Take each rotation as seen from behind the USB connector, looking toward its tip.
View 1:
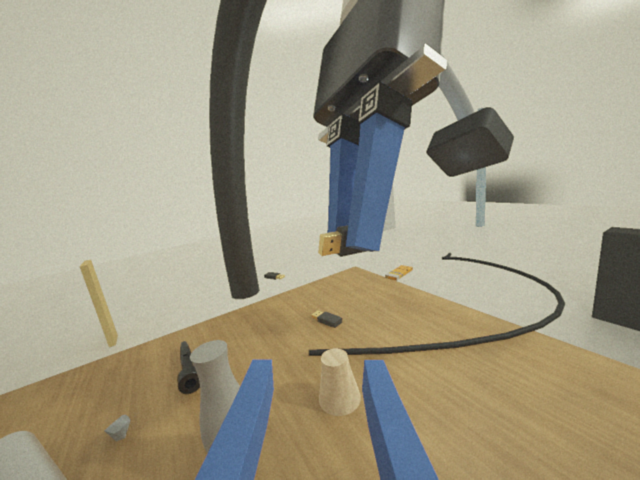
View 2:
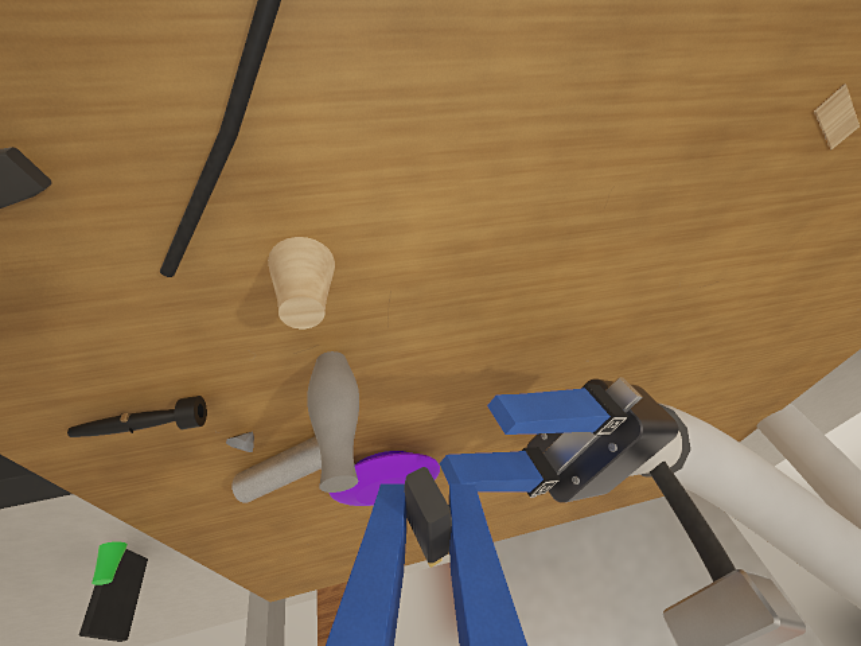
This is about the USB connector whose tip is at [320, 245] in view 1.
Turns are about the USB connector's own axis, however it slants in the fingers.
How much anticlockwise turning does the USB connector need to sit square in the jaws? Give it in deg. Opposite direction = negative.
-28.4

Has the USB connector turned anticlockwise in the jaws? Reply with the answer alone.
Yes
